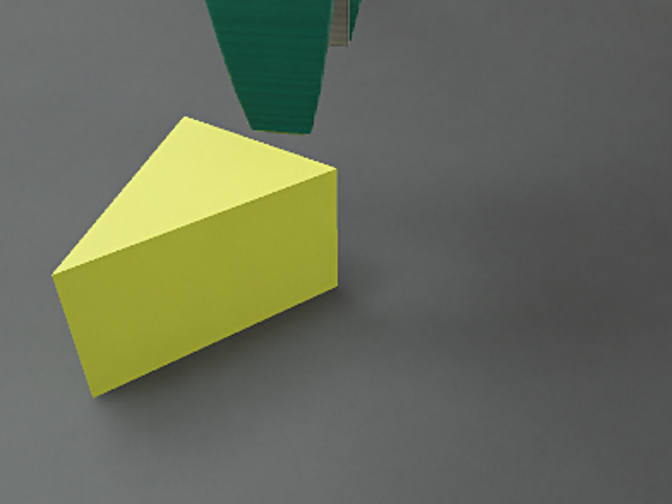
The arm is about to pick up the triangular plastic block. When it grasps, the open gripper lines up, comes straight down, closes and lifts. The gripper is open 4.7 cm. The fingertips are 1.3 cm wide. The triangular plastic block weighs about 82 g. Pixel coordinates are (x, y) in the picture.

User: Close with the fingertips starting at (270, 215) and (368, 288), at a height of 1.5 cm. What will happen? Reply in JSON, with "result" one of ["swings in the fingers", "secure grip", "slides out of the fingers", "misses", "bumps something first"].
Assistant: {"result": "bumps something first"}
